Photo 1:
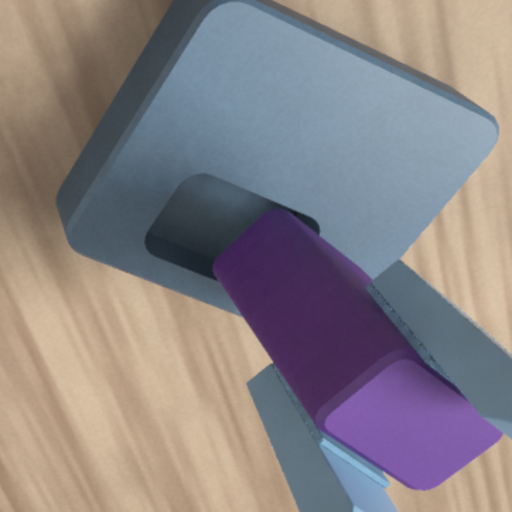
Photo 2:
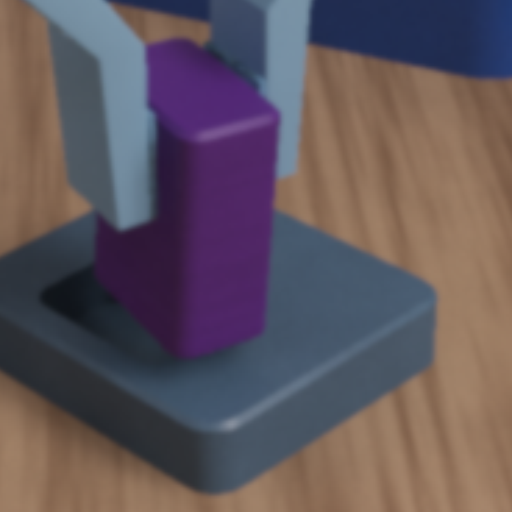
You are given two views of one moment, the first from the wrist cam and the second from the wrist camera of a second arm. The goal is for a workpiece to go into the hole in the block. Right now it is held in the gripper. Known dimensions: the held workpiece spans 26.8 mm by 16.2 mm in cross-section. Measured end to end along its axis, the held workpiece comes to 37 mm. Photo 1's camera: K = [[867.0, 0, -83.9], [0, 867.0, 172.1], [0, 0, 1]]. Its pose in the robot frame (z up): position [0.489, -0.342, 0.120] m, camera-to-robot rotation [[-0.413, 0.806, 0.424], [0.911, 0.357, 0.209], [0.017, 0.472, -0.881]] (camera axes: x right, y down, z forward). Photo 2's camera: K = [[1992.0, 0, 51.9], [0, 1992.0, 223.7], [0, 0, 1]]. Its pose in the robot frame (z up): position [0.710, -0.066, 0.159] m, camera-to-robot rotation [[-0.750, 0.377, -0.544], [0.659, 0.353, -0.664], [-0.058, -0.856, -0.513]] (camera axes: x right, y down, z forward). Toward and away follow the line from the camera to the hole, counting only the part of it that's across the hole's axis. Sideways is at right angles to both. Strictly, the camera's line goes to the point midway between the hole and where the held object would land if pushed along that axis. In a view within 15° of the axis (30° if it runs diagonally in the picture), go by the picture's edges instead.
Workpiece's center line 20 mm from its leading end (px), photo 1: (348, 345)
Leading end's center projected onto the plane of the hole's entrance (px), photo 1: (277, 254)

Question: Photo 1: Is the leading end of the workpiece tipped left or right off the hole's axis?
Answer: Left

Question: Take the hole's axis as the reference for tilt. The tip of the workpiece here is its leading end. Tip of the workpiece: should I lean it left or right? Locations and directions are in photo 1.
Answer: Right.
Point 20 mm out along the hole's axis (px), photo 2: (129, 195)
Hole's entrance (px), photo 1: (232, 237)
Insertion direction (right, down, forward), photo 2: [0.06, 0.86, 0.51]

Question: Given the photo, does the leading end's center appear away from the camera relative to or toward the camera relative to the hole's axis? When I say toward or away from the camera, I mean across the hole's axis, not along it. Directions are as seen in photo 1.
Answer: Away
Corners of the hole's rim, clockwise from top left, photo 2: (28, 296), (113, 251), (243, 321), (156, 371)
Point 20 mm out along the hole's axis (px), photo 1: (275, 306)
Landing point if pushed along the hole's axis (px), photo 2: (178, 332)

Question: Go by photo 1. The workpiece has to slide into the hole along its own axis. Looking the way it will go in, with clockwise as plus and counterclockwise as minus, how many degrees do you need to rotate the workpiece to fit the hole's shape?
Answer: -14°
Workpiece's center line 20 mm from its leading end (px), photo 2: (183, 189)
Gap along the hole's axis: 5.0 mm
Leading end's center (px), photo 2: (177, 304)

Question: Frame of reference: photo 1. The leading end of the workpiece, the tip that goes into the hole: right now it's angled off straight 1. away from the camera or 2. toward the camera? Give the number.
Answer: 2

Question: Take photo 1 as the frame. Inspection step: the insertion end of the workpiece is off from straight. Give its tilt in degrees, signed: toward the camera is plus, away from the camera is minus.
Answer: 3°
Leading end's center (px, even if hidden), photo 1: (288, 270)
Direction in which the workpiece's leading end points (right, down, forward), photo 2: [0.00, 0.84, 0.54]
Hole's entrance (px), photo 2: (134, 308)

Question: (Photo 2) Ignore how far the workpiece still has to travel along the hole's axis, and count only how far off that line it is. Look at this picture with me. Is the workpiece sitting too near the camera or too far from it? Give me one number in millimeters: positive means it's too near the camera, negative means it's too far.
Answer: +6.9 mm
